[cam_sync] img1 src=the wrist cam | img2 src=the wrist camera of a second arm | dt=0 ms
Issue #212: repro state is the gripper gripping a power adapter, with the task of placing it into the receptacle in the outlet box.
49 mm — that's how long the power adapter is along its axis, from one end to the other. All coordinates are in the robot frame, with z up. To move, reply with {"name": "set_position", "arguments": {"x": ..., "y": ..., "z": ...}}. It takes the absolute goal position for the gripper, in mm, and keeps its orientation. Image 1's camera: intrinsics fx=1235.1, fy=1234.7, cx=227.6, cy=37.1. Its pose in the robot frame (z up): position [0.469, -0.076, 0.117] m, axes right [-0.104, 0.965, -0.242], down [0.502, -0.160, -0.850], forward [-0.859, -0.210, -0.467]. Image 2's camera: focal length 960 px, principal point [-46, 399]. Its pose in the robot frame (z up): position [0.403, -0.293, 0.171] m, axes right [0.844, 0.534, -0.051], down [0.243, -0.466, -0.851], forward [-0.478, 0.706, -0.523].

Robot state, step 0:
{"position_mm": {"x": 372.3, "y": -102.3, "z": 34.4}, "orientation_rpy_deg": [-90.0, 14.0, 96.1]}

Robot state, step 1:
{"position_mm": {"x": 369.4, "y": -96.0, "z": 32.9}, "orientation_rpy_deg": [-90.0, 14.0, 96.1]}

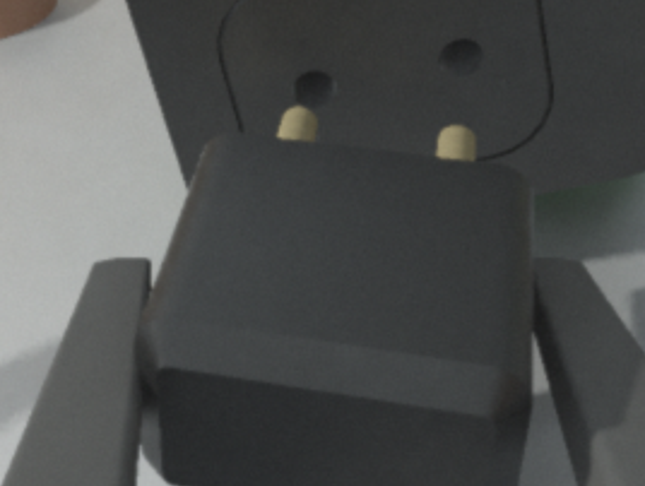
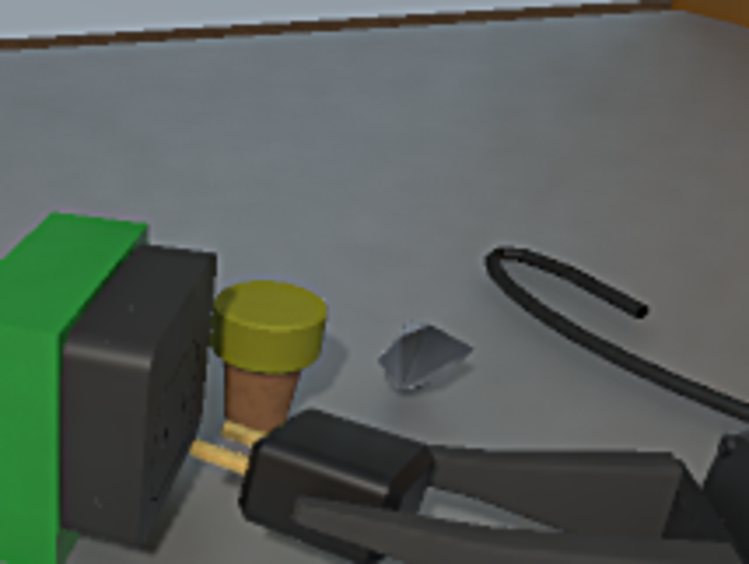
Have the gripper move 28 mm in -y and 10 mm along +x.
{"name": "set_position", "arguments": {"x": 379.4, "y": -124.0, "z": 32.9}}
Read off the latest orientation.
[-90.0, 14.0, 96.1]
